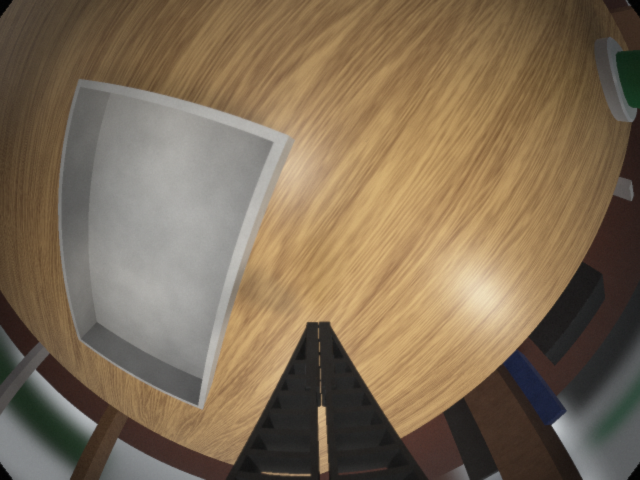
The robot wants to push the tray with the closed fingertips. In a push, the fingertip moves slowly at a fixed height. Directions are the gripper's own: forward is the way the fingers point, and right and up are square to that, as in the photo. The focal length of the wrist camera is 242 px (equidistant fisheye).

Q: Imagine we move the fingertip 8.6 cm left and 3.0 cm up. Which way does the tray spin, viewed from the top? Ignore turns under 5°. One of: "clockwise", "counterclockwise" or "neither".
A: neither

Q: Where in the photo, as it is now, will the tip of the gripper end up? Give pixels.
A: (160, 284)

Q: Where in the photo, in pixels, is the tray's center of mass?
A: (141, 267)
